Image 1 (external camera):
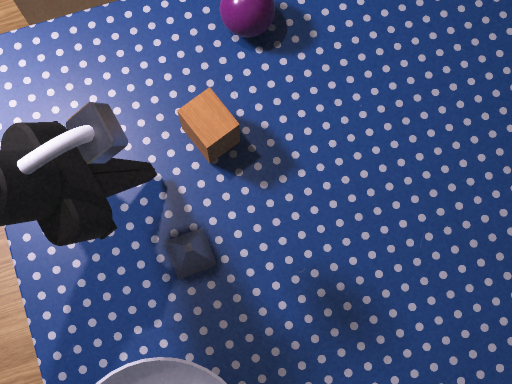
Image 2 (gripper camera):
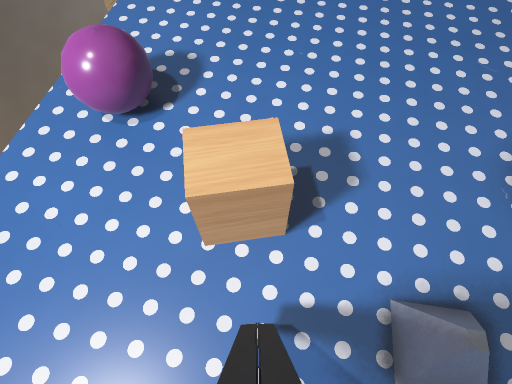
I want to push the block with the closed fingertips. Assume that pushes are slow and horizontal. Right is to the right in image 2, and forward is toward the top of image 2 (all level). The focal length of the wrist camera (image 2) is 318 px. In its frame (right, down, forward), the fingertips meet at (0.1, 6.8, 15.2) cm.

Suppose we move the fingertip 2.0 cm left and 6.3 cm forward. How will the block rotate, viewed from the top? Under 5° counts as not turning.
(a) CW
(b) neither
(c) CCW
a
